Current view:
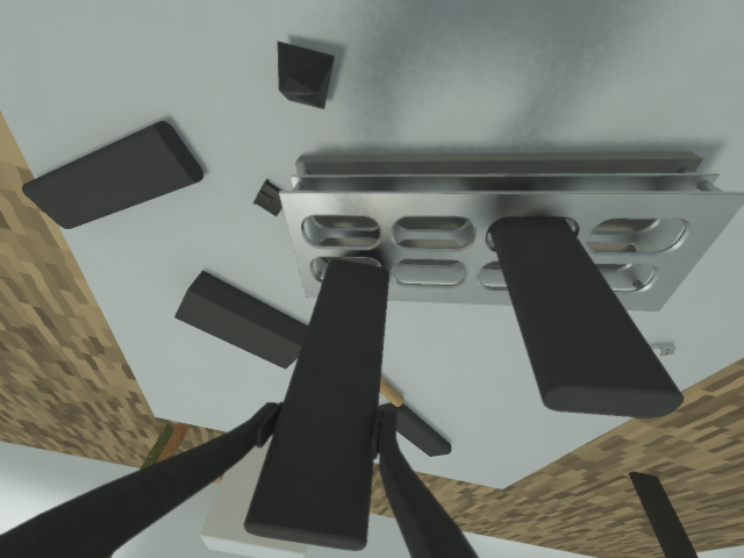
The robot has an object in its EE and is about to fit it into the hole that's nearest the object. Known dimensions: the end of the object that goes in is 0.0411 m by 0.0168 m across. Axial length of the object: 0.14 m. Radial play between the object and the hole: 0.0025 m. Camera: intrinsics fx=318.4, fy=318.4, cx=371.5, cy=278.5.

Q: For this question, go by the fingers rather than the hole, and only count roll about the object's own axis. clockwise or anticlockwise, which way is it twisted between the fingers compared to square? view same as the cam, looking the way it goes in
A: clockwise
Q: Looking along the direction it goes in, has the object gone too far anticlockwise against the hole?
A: No
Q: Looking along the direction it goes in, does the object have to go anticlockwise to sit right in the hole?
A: Yes
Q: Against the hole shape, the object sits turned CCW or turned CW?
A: CW
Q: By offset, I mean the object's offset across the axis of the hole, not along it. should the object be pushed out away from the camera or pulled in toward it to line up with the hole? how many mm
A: pushed out away from the camera, 2.4 mm
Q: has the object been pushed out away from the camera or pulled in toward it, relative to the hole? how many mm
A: pulled in toward the camera, 2.4 mm
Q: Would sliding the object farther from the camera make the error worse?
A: No
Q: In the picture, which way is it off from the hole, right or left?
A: right
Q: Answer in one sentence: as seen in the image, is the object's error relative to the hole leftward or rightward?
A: Its error is rightward.
